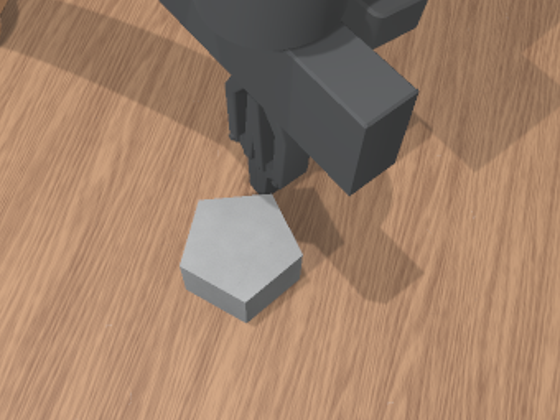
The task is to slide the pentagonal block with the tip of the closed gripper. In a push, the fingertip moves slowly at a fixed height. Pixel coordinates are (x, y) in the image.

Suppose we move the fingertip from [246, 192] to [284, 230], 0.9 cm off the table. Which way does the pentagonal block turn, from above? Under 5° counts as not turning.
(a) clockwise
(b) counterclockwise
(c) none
a
